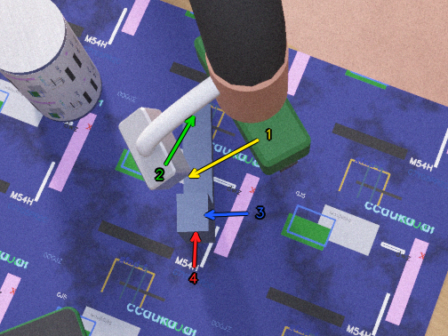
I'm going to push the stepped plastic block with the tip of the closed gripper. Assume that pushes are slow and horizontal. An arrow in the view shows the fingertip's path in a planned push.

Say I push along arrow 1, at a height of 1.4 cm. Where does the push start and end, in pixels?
From (257, 140) to (190, 176)

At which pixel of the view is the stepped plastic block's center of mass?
(197, 190)

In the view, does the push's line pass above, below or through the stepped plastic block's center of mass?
Above it

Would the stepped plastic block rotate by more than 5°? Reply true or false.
true
